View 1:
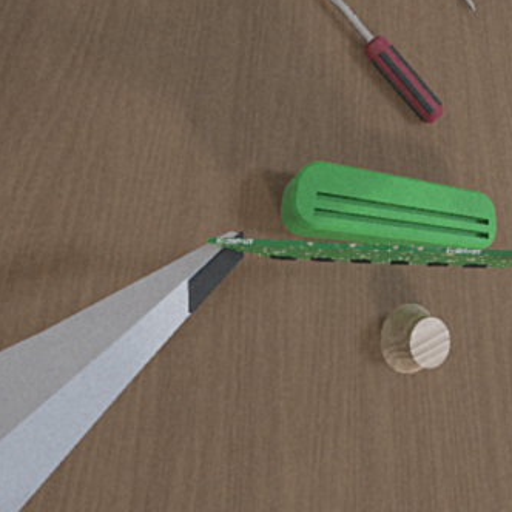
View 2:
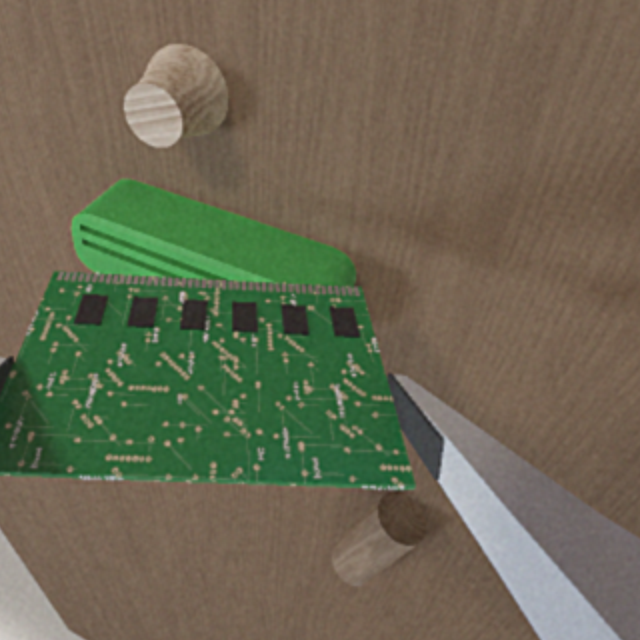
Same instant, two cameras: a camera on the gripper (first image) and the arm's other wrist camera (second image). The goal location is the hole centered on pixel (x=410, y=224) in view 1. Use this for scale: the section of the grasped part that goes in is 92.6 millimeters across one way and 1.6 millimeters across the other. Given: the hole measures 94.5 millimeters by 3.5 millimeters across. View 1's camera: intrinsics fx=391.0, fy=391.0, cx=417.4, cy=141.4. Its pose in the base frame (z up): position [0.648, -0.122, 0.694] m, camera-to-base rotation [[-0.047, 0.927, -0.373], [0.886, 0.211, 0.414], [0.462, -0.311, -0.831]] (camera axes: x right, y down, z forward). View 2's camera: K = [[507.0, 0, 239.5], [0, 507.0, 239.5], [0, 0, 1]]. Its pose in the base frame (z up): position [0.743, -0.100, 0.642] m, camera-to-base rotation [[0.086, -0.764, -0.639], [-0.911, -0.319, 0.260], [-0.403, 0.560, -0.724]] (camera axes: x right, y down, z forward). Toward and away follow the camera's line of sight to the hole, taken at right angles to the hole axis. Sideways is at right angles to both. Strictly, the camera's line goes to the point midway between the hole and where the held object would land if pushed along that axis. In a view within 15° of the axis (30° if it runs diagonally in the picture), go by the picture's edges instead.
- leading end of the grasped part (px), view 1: x=389, y=261
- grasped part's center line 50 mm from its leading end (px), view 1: x=389, y=251
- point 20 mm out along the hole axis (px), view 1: x=430, y=218
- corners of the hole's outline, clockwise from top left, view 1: x=315, y=207, x=487, y=232, x=488, y=239, x=314, y=215
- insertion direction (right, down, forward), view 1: [-0.46, 0.31, 0.83]
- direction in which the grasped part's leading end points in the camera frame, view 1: [-0.06, 0.34, 0.94]
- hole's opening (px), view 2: x=187, y=267
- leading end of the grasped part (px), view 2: x=209, y=280
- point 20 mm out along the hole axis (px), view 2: x=158, y=303
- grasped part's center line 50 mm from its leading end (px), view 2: x=199, y=432
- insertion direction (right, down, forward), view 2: [0.40, -0.56, 0.72]
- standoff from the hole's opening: 20.4 mm
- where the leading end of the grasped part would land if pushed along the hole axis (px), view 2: x=237, y=242
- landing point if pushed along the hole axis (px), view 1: x=371, y=263
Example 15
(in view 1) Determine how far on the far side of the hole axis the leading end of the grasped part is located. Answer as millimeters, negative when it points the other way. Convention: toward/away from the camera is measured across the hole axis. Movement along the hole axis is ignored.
-23.4
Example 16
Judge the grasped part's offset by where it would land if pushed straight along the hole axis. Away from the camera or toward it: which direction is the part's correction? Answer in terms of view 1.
Away from the camera.
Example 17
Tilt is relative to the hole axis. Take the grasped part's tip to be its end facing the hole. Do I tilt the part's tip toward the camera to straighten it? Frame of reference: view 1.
Yes.
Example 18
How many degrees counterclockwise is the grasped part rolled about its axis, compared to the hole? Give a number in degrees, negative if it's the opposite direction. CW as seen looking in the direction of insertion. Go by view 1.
+1
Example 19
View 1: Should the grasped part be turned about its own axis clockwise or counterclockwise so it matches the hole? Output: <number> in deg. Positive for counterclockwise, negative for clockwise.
-1
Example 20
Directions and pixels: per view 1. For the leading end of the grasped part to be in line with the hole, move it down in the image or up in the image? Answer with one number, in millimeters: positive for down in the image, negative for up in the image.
-13.3
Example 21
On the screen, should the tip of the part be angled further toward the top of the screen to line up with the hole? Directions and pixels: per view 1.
Yes
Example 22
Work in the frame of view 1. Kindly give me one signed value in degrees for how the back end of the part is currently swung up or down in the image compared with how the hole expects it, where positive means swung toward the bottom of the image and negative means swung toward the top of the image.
-5°
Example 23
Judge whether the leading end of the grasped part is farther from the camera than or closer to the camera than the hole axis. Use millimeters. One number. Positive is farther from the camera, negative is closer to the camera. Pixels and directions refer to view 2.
-25.5
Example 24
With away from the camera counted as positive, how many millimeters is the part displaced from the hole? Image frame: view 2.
-25.5 mm
